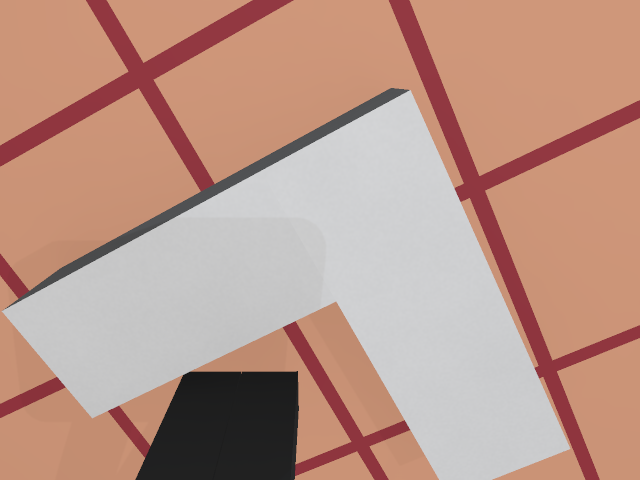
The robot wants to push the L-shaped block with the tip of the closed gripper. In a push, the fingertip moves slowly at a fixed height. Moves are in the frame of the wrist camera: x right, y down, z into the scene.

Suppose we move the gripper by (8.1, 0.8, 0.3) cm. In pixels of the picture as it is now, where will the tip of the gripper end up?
(594, 420)

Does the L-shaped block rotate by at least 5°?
Yes.
